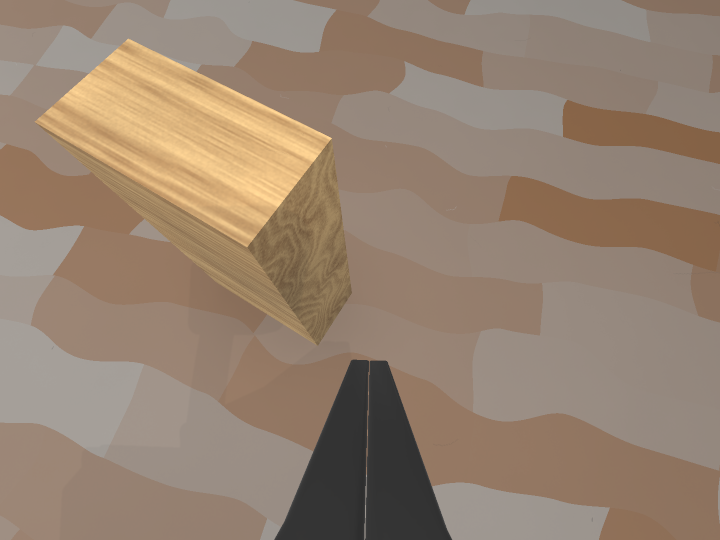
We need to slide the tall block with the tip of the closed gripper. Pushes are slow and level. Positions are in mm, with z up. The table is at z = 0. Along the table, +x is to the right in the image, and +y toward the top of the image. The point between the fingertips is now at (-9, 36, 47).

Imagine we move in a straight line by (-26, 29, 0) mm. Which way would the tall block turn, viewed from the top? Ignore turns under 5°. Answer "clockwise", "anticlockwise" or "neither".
neither
